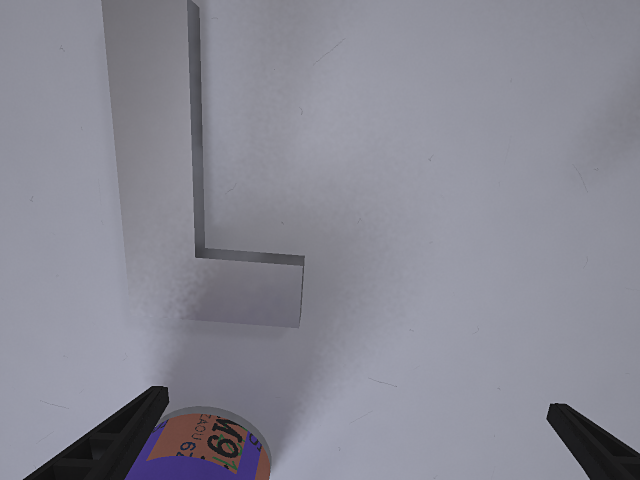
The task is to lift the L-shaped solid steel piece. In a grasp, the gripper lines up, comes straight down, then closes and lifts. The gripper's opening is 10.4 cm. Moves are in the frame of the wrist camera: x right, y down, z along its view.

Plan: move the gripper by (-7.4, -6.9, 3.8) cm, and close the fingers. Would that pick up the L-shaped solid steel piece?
Yes.

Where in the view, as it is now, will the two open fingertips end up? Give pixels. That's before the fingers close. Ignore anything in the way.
(16, 171) and (287, 180)

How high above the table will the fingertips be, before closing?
0.8 cm

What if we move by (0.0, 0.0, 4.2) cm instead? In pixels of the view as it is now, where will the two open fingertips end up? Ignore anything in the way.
(213, 348) and (479, 359)

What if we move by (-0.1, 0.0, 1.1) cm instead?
(180, 379) and (521, 394)

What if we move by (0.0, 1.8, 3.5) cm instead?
(208, 400) and (487, 413)
